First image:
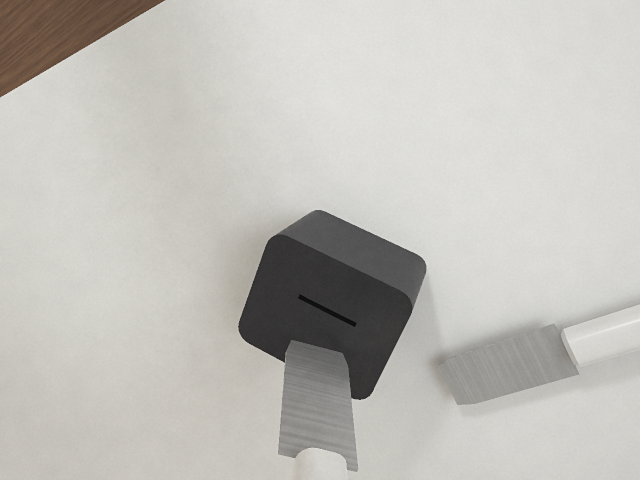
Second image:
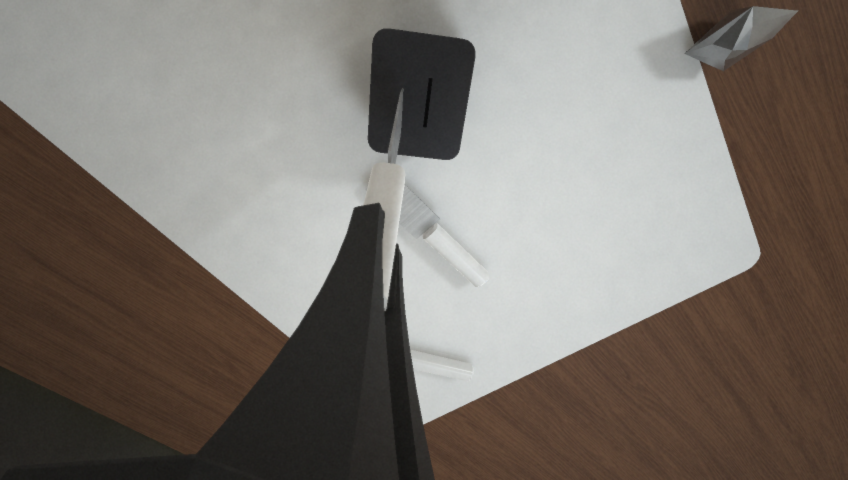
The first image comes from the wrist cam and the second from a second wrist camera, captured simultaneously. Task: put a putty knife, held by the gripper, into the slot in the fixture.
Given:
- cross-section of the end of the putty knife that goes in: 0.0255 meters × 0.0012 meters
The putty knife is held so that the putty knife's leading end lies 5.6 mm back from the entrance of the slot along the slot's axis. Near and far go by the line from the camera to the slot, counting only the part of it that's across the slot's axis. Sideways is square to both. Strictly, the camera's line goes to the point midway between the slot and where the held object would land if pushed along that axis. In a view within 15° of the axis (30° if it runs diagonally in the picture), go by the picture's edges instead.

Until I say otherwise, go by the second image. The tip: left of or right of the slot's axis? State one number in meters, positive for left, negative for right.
0.014

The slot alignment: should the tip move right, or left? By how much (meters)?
right, 0.014 m

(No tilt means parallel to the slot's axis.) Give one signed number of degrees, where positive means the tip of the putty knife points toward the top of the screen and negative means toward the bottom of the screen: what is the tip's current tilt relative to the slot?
20

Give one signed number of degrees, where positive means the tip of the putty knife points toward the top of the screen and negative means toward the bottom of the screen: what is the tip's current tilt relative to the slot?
20

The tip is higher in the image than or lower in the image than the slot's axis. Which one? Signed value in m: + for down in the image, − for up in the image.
0.001

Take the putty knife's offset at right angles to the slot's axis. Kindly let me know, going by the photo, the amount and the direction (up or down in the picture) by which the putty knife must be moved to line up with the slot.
Up, 1 mm

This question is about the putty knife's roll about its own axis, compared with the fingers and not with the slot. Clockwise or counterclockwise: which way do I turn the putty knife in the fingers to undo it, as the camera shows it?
counterclockwise

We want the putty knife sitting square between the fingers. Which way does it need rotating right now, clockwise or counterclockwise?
It needs rotating counterclockwise, by 18°.

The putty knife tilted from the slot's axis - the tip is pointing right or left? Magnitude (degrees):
right, 5°

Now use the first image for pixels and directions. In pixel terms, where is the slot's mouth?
(326, 310)

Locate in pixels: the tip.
(316, 346)

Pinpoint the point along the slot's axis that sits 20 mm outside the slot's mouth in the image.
(311, 331)

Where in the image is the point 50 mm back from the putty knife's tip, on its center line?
(318, 444)

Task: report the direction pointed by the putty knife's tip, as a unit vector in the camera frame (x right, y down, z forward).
[-0.02, -0.42, 0.91]

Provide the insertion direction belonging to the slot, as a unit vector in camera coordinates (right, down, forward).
[0.31, -0.25, 0.92]

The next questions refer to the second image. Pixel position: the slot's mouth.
(427, 103)

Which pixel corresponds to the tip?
(401, 107)

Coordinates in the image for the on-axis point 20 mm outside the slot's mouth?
(428, 110)

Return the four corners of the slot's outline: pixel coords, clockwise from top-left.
(428, 77), (432, 78), (426, 127), (422, 127)

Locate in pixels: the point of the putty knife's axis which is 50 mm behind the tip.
(390, 165)

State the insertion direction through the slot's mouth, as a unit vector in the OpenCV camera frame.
[-0.02, -0.49, 0.87]

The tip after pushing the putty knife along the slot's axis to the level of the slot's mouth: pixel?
(402, 105)

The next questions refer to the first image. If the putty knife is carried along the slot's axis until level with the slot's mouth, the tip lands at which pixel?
(321, 340)

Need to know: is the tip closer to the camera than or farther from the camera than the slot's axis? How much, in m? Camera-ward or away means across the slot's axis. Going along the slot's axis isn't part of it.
farther, 0.013 m
